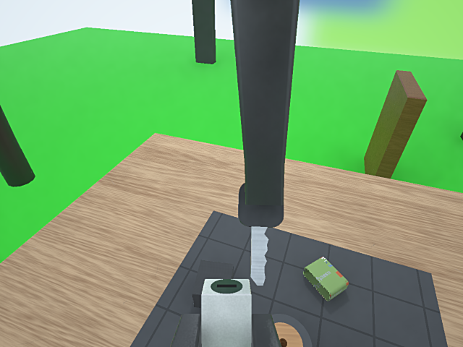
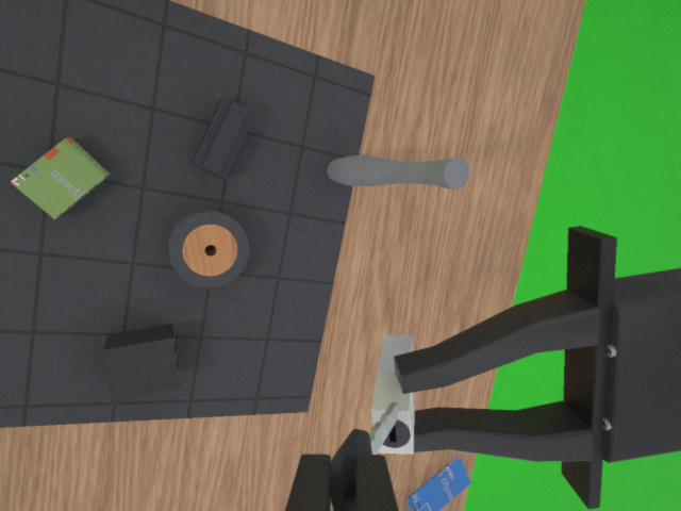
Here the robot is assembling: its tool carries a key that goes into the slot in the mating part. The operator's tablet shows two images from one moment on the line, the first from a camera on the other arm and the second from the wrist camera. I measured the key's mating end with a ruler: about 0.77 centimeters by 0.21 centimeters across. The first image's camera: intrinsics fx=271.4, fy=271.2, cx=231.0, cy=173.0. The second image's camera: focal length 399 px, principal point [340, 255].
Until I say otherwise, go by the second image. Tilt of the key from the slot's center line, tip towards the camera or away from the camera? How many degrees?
Towards, 1 degree

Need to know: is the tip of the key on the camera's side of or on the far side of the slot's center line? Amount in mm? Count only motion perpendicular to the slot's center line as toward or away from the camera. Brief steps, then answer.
The second image: tip at [395, 405], slot at [392, 433]
The first image: tip at [259, 285], slot at [226, 286]
Let g be the gap along the axis, d the offset away from the second image's camera, and s the offset to the right in the second image
s ≈ 0.4 mm
In the second image it looks -9.3 mm out along the axis: 0.67 g + 0.74 d = -9.3
In the first image it looks 13.7 mm across the axis (right is positive): -0.98 d - 0.19 s = 13.7
Solving: g = 1.6 mm, d = -14.1 mm
Final answer: Camera's side, 14.1 mm

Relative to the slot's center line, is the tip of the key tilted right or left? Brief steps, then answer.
Tip at [395, 405]
30 mm back along its center line: [358, 464]
If it were straight, that would be at [390, 472]
The difference has a component of 32.4 px left
At about 3.4 px/mm, that's 32.4 / 3.4 = 9.5 mm
Its back end leans asin(9.5 / 30) = 18° that way, so its tip points right
Final answer: Right
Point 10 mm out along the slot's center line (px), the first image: [226, 262]
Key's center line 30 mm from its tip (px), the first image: [260, 212]
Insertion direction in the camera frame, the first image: [0.00, 1.00, 0.05]
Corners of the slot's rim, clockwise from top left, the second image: [387, 424], [394, 424], [396, 442], [389, 442]
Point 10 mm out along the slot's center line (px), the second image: [390, 453]
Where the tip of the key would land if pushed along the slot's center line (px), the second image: [396, 402]
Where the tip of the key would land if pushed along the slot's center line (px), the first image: [259, 289]
